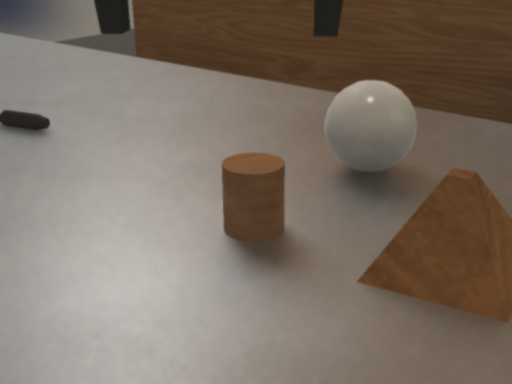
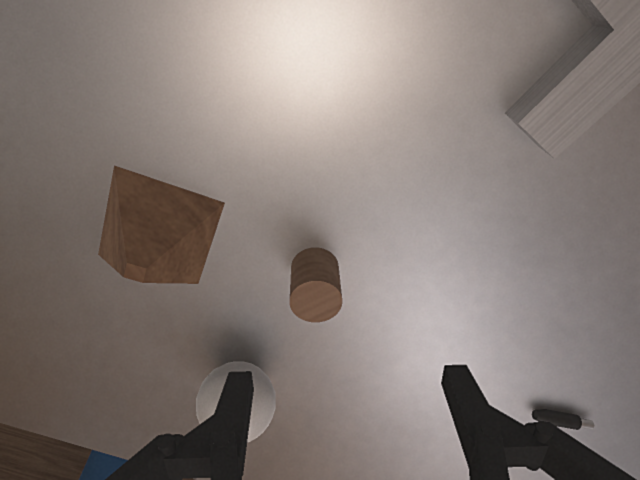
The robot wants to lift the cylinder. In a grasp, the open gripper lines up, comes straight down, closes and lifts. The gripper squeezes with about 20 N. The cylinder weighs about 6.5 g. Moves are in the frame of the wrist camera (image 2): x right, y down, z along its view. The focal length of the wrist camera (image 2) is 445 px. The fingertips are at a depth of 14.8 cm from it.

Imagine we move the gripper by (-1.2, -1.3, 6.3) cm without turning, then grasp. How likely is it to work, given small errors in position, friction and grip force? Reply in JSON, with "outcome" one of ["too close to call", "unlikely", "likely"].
{"outcome": "unlikely"}

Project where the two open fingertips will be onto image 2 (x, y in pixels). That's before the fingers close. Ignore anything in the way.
(247, 311) and (379, 307)

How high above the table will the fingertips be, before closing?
1.3 cm
